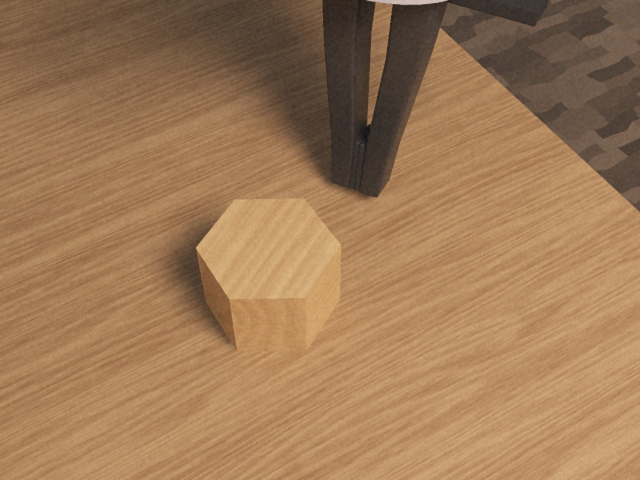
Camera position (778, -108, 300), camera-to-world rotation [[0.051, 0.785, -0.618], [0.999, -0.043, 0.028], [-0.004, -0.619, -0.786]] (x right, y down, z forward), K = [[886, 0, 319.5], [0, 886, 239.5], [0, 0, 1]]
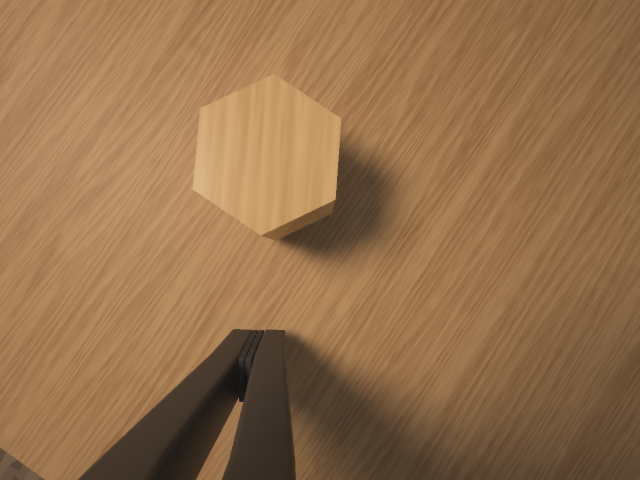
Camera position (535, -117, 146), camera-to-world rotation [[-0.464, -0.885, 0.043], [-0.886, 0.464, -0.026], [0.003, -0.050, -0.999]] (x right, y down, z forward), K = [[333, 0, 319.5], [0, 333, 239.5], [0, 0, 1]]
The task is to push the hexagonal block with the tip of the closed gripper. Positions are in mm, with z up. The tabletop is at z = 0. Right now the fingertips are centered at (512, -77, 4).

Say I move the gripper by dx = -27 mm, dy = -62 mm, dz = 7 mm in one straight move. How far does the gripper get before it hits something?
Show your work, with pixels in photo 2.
Path of the gripper's tip: (258, 347) to (425, 339)
Height above the table: 4 mm to 11 mm
Nothing is in the way.
Answer: All the way
